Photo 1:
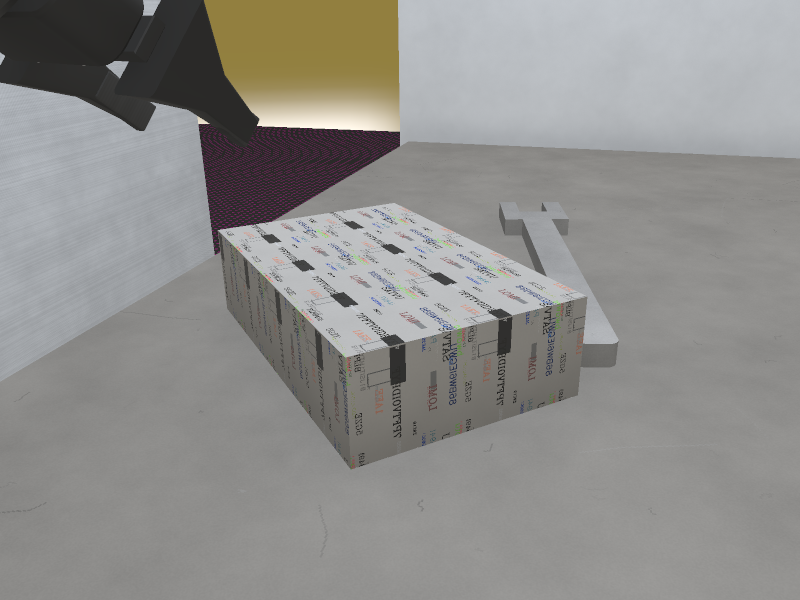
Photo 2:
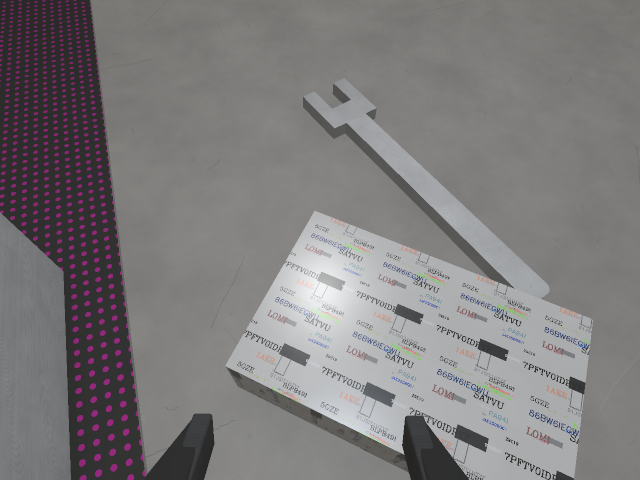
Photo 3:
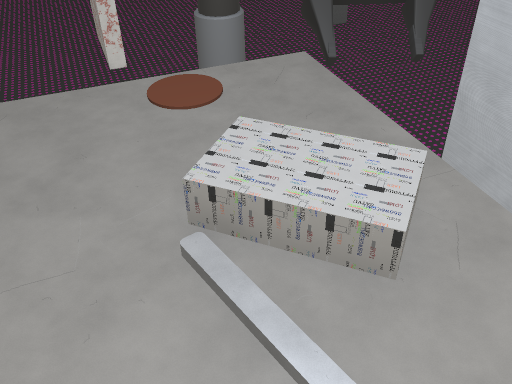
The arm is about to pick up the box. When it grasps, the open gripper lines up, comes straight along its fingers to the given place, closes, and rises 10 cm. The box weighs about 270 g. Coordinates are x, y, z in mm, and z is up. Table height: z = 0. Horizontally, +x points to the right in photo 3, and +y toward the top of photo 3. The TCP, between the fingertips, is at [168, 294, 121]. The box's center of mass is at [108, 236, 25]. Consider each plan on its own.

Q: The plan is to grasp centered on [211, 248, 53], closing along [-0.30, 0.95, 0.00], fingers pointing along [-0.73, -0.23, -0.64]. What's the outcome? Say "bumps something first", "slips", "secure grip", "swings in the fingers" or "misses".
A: slips

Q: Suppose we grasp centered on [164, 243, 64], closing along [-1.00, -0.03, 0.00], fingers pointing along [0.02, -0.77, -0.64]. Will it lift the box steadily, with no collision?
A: No.

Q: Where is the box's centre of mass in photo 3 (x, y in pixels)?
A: [307, 187]

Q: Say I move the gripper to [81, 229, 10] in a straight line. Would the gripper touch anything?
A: Yes

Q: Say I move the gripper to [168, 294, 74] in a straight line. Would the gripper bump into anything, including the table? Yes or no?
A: No

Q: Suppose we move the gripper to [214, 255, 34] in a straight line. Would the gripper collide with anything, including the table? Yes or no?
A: Yes

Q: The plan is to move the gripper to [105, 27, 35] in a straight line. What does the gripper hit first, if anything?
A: Nothing

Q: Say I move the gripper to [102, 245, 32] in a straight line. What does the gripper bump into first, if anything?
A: The box
